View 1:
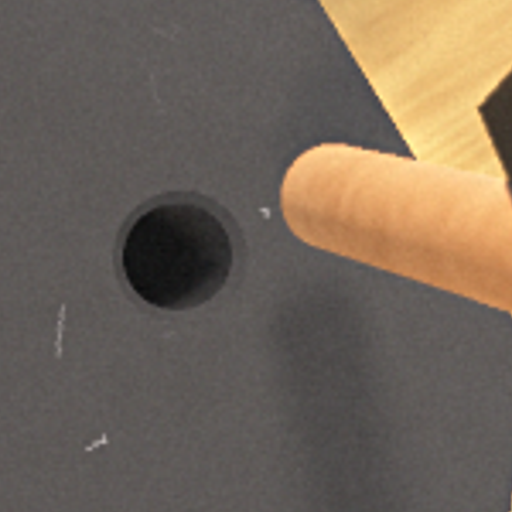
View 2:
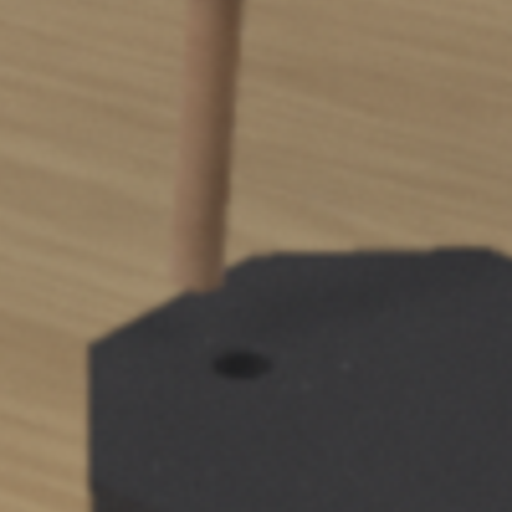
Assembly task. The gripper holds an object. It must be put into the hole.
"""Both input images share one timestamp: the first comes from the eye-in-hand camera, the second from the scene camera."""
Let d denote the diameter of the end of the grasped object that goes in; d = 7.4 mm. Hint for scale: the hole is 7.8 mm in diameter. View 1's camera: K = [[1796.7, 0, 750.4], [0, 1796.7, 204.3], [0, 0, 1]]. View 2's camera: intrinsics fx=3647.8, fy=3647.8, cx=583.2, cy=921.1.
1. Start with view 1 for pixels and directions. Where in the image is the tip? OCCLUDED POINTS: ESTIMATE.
(331, 196)

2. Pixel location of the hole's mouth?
(181, 256)

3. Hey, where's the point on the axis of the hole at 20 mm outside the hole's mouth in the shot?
(262, 258)

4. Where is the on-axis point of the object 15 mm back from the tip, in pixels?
(421, 220)

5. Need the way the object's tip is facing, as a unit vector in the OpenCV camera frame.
[-0.57, -0.11, 0.81]

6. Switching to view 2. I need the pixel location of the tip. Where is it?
(196, 279)

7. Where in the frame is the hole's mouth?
(243, 360)

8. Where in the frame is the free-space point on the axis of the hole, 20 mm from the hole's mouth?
(237, 229)

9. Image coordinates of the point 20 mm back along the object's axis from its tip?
(205, 140)

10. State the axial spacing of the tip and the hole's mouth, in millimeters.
8.6

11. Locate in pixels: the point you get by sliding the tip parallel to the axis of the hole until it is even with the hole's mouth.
(198, 334)

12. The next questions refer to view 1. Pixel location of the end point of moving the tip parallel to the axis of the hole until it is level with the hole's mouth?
(293, 199)

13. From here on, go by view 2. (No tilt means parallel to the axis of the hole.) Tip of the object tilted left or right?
Left

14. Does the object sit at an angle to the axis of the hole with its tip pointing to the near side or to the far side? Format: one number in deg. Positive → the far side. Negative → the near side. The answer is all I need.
-5

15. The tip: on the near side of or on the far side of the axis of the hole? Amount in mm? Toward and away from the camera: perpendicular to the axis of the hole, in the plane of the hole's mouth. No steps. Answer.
7.2 mm to the far side

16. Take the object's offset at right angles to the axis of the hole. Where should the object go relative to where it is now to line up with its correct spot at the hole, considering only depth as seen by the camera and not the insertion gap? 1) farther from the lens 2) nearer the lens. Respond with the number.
2

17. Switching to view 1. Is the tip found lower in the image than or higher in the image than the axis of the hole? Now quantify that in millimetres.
4.0 mm higher
